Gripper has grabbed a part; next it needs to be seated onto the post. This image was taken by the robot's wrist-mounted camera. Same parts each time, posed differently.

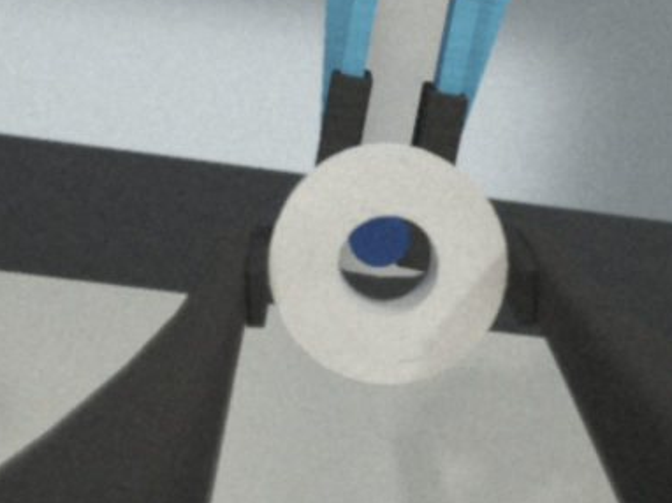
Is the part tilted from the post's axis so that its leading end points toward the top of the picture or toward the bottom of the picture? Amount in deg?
0.0 degrees
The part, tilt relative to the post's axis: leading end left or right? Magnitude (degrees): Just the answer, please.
0.0 degrees
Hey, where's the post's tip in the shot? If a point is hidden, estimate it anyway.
(378, 237)

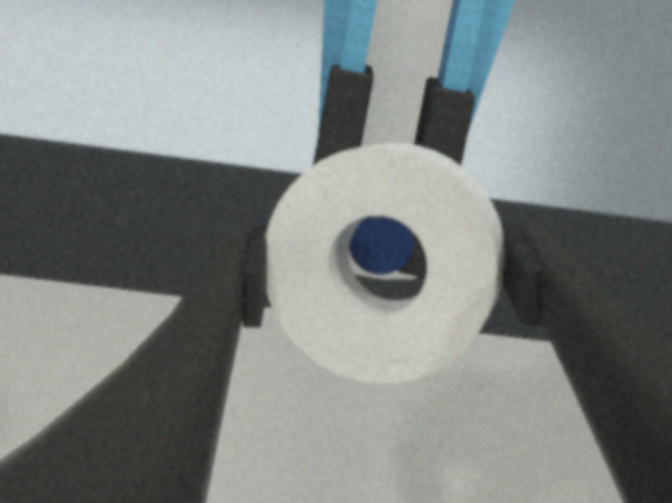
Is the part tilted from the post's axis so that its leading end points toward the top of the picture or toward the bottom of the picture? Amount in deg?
Up, 0.1 degrees
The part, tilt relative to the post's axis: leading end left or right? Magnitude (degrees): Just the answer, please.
Right, 13.4 degrees
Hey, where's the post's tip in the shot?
(380, 242)

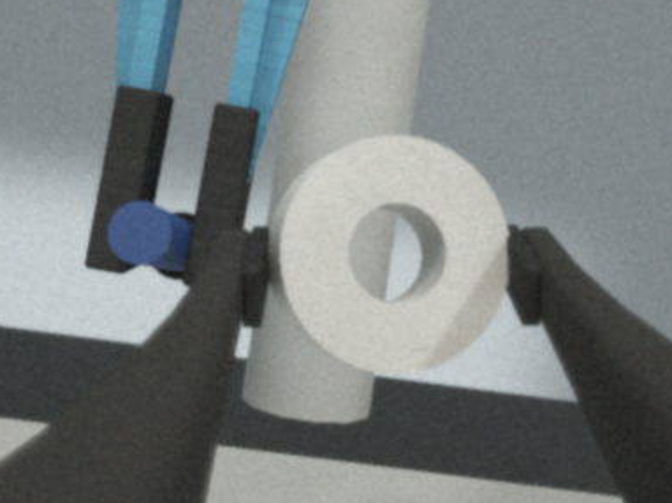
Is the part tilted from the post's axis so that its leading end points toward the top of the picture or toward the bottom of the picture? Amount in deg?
Up, 0.4 degrees
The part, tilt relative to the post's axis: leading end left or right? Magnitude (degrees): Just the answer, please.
Left, 11.9 degrees
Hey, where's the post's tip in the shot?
(139, 232)

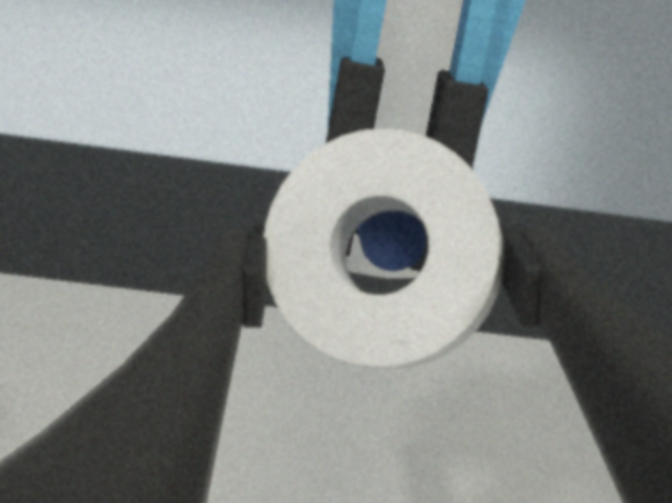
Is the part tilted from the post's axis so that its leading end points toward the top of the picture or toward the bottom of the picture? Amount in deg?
Down, 14.5 degrees
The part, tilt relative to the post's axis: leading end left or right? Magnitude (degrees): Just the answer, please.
Right, 10.7 degrees
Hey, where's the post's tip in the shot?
(393, 238)

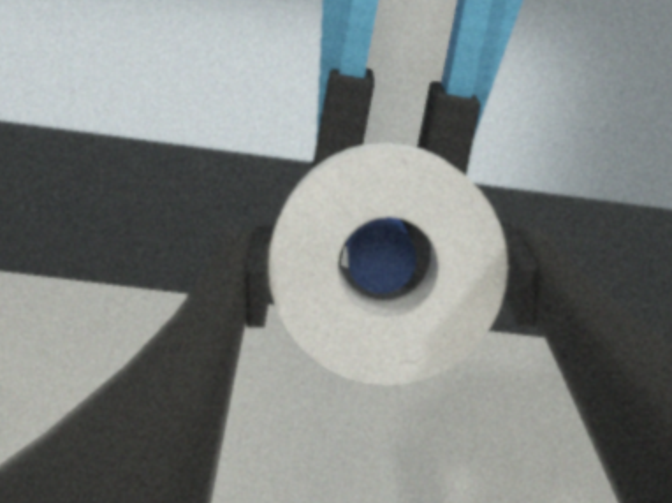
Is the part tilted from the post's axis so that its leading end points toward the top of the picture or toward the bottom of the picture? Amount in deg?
Up, 0.3 degrees
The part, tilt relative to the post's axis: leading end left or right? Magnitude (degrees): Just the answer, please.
Right, 0.1 degrees
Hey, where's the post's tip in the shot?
(381, 258)

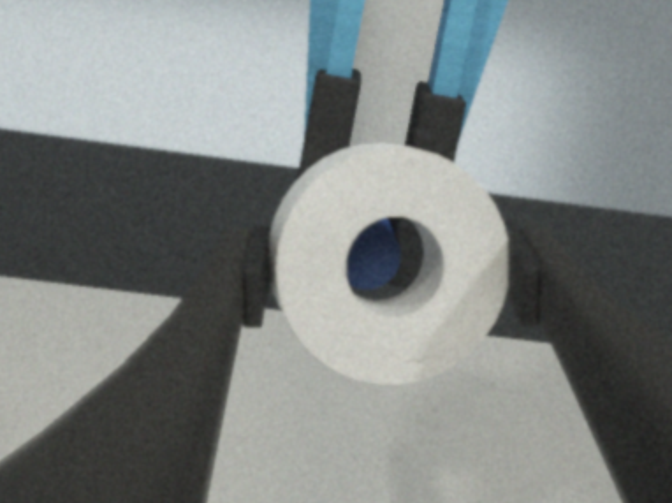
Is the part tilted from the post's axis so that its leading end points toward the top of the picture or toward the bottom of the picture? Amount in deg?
Up, 0.4 degrees
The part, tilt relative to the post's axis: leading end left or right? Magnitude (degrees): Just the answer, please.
Left, 8.6 degrees
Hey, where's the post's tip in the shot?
(366, 255)

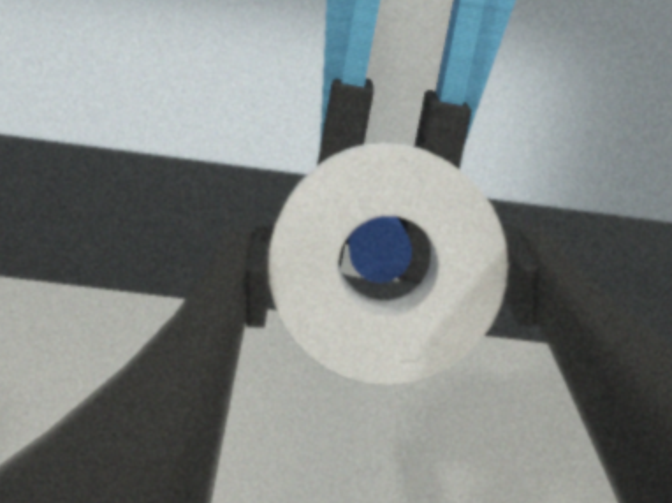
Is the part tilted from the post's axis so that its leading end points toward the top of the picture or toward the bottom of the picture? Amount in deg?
0.0 degrees
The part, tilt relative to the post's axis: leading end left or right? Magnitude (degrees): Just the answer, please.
0.0 degrees
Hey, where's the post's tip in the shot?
(380, 251)

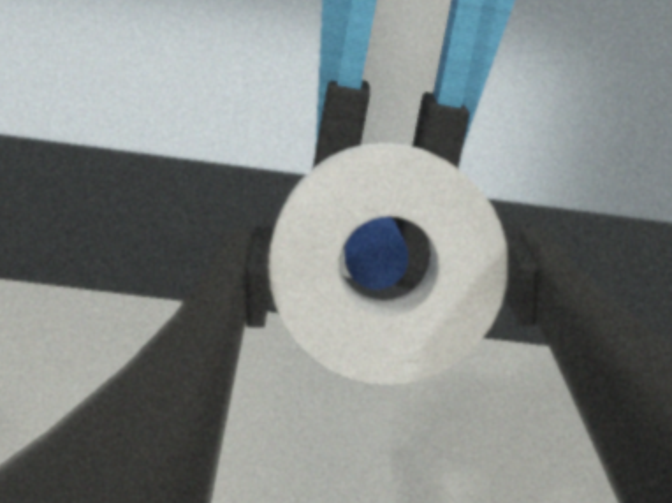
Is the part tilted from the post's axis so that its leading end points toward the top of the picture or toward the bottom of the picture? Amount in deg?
Up, 0.4 degrees
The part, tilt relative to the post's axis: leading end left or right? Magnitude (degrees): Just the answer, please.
Left, 0.7 degrees
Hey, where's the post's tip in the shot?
(376, 257)
